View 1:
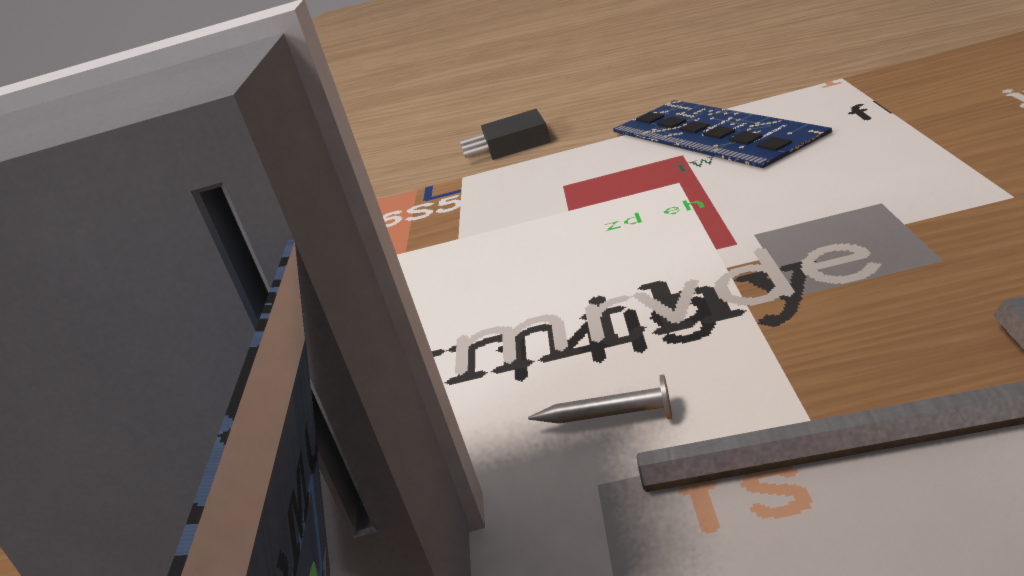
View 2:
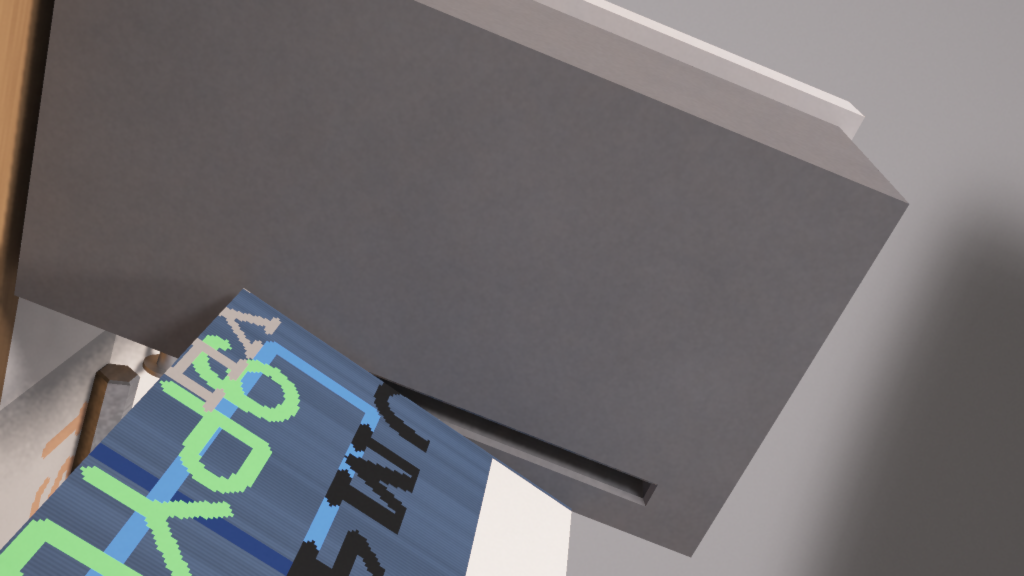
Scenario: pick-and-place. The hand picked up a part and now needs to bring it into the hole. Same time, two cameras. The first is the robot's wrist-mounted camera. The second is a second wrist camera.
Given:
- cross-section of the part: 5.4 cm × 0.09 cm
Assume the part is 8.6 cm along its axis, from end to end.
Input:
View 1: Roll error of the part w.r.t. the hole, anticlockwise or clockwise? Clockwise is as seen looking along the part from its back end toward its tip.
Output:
clockwise
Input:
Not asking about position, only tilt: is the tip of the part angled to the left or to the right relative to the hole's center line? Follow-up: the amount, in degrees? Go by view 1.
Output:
0.5 degrees left
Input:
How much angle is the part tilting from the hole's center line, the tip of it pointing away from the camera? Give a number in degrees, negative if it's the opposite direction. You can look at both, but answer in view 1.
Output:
+0.9
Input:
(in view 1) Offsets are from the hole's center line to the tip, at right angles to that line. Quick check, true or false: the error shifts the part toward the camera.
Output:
False
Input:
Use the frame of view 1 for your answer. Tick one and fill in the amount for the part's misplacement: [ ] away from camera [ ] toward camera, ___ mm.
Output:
Away from camera, 6 mm
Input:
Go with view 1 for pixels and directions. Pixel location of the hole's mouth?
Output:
(294, 379)
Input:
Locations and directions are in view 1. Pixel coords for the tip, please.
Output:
(311, 421)
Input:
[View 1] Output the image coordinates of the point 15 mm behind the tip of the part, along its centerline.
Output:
(297, 491)
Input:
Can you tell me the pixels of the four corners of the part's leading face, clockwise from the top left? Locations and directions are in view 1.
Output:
(289, 249), (296, 249), (329, 563), (323, 564)
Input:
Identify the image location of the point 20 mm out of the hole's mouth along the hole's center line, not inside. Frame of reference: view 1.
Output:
(269, 474)
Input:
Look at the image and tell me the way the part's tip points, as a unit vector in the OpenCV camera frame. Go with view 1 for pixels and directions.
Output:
[-0.09, -0.44, 0.90]
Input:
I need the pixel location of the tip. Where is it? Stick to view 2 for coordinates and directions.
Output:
(412, 403)
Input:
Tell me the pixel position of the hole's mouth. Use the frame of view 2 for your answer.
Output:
(458, 420)
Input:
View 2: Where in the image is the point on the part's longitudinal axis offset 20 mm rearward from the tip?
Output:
(374, 497)
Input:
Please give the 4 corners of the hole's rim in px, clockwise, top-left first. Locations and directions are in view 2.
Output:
(268, 336), (651, 486), (643, 501), (263, 353)
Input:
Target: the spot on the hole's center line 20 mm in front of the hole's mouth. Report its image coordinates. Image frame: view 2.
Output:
(428, 513)
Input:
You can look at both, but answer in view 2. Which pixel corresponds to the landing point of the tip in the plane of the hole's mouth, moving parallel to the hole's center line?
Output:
(413, 402)
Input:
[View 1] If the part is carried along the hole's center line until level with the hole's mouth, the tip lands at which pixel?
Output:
(311, 419)
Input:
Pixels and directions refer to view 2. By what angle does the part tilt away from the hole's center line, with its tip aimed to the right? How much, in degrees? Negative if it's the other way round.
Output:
-0.5
